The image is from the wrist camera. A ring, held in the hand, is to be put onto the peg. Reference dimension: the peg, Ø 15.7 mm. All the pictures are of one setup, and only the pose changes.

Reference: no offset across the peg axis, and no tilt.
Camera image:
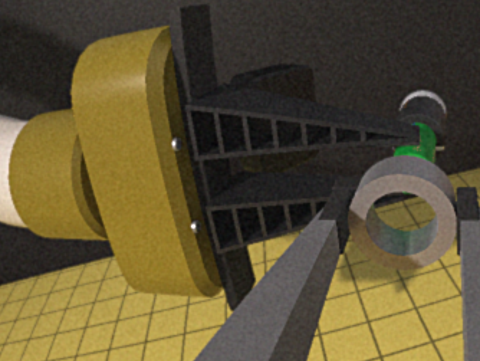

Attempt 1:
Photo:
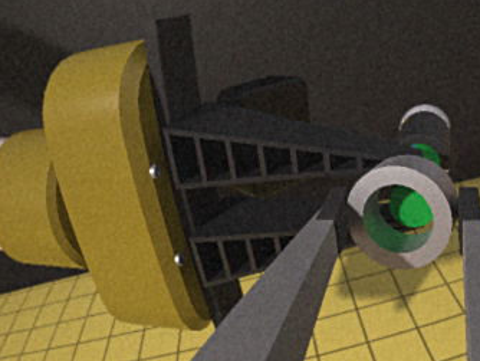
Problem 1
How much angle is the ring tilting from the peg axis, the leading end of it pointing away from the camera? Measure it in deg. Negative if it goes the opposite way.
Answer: 7

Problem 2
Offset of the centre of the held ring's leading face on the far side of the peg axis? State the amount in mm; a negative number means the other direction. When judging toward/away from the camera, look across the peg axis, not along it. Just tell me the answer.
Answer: -2
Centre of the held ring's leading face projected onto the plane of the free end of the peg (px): (410, 198)
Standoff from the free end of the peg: 3 mm

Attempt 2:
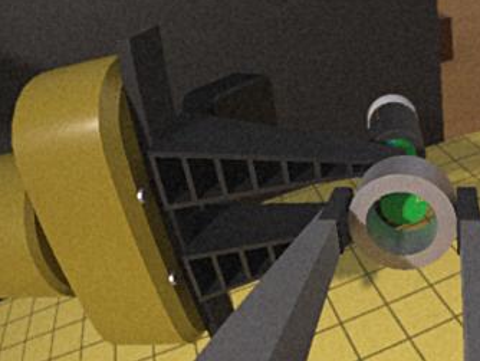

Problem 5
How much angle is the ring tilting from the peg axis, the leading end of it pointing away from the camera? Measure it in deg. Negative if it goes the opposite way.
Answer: 6

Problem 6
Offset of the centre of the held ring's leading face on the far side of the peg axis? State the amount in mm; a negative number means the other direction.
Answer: -6
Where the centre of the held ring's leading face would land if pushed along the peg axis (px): (403, 188)
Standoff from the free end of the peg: 9 mm

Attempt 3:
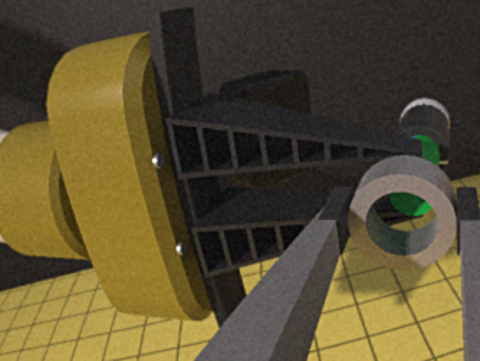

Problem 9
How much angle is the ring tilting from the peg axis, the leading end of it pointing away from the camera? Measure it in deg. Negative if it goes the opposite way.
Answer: 0

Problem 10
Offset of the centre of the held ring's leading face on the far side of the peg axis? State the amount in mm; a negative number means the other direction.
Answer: 0
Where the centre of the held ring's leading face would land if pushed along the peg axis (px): (407, 193)
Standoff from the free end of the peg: 6 mm
